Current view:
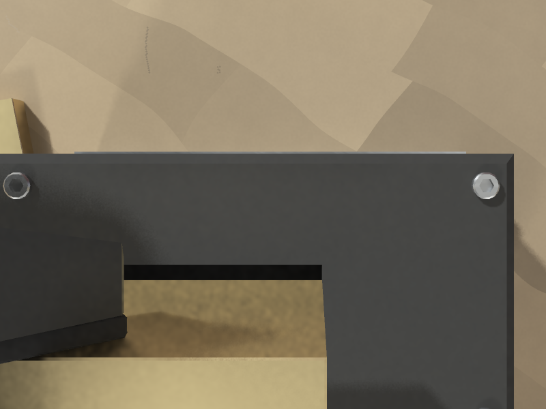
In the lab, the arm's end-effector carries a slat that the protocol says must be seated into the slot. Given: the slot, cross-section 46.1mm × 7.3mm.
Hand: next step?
It's lined up and straight, so push it straight in.
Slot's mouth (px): (187, 286)
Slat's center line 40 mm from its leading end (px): (73, 386)
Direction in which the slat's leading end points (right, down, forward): [0.00, 0.00, 1.00]
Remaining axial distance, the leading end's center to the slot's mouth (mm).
Unclear when looking along the axis: roughly 11 to 24 mm. A side view would settle it.
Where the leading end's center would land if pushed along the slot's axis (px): (187, 286)
